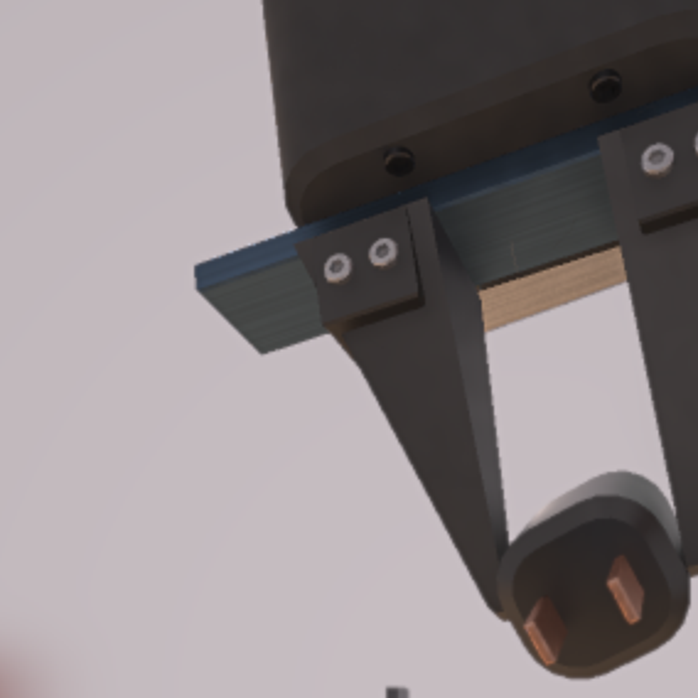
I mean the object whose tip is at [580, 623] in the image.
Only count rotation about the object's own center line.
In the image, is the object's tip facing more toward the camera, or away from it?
Toward
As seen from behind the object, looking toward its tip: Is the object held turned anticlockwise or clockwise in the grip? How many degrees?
Clockwise, 14°
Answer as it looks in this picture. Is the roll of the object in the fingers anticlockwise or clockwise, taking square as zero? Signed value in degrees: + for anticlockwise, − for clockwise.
+14
